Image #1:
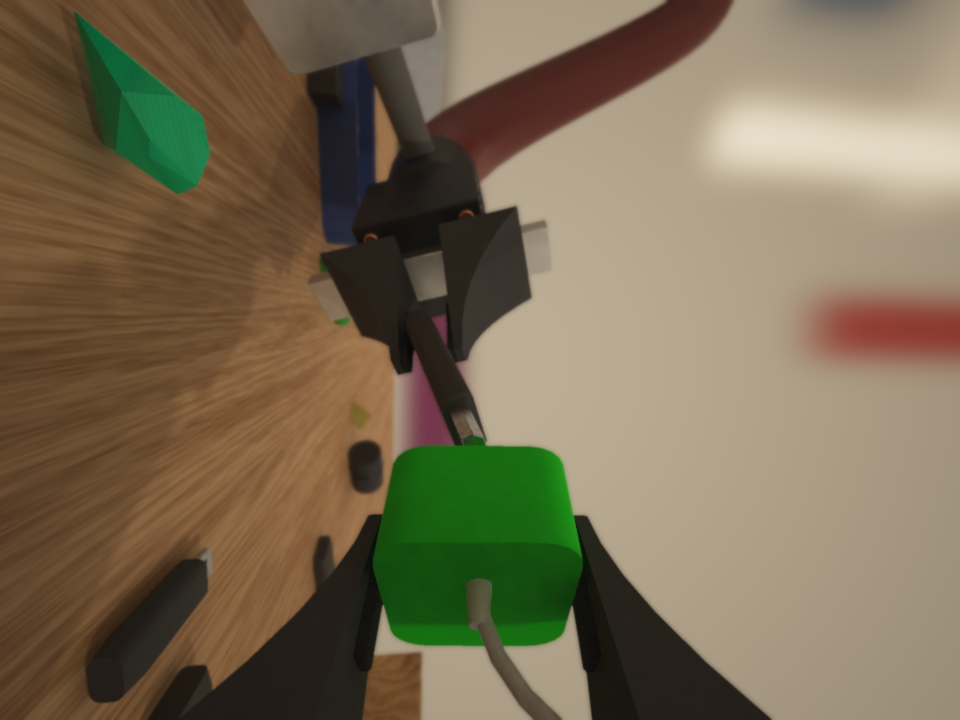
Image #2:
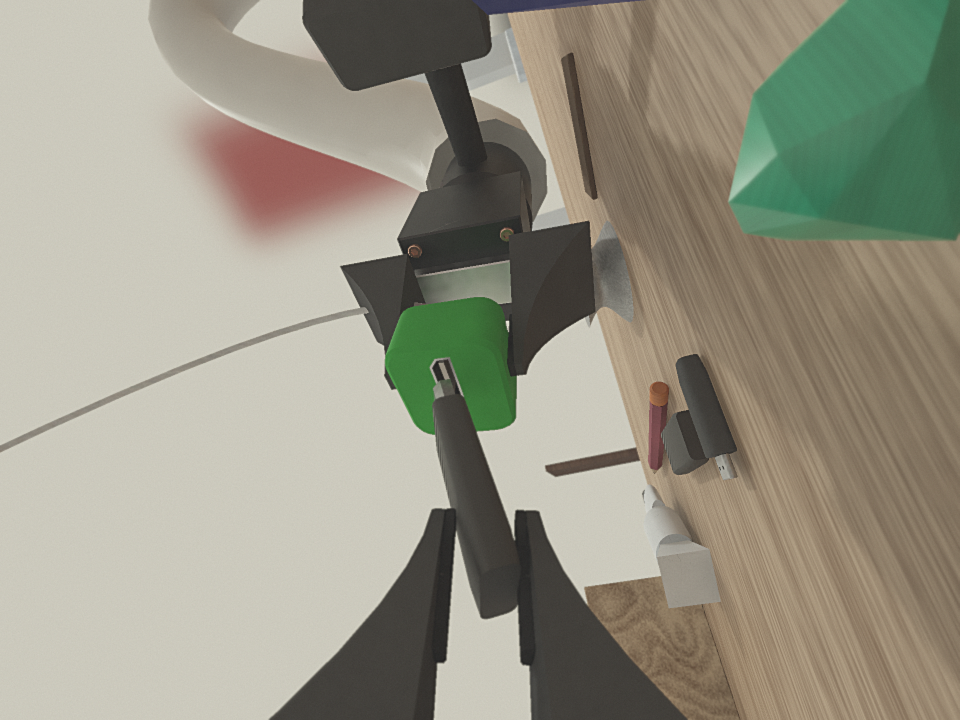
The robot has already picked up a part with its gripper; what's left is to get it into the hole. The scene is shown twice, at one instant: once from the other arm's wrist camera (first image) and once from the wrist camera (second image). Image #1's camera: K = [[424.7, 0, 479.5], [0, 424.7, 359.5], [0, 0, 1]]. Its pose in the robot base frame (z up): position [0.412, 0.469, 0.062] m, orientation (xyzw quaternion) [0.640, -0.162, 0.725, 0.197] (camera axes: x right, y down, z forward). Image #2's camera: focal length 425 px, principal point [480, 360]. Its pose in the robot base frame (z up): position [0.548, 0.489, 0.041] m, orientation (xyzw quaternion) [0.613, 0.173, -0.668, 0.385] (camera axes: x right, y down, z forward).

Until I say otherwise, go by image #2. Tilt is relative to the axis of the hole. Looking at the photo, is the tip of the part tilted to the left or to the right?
To the left.

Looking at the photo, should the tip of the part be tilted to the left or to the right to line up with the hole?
To the right.

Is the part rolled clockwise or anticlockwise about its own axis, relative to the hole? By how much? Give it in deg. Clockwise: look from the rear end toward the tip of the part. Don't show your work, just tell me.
Clockwise, 13.1°

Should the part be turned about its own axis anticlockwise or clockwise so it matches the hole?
Anticlockwise

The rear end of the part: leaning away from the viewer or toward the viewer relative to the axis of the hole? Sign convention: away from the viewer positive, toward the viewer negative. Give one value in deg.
-8.7

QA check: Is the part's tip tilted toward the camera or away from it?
The tip is tilted 8.7° away from the camera.

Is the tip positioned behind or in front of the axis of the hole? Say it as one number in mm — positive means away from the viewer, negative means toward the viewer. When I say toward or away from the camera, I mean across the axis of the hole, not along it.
+0.2
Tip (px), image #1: [479, 456]
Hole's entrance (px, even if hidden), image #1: [479, 484]
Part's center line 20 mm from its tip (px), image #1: [451, 397]
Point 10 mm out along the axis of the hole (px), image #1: [479, 445]
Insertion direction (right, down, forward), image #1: [0.00, 0.59, -0.81]
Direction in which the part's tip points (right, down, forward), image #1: [0.34, 0.56, -0.75]
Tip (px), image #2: [442, 400]
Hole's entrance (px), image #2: [446, 380]
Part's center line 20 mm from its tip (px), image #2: [460, 459]
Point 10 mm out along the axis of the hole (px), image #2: [440, 407]
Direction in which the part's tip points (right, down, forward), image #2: [-0.26, -0.58, 0.77]
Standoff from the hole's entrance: 7.3 mm
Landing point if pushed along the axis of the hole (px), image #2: [446, 380]
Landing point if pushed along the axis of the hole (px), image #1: [479, 484]
